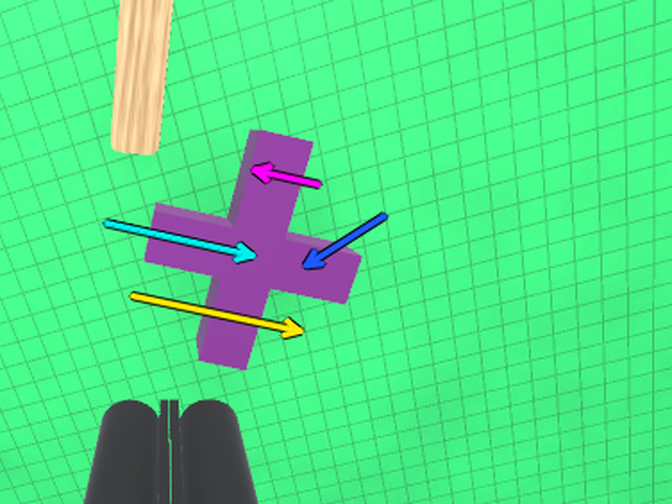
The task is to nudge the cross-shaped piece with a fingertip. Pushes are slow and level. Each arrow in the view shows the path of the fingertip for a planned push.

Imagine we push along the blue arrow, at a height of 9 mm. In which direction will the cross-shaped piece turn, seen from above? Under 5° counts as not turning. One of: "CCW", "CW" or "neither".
CW
